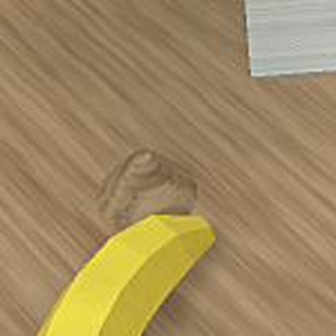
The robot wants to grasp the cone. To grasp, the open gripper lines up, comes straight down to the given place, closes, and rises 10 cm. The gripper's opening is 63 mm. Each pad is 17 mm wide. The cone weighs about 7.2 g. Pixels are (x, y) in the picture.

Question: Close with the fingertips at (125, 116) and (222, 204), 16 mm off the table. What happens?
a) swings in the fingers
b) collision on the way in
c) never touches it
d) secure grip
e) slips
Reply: e
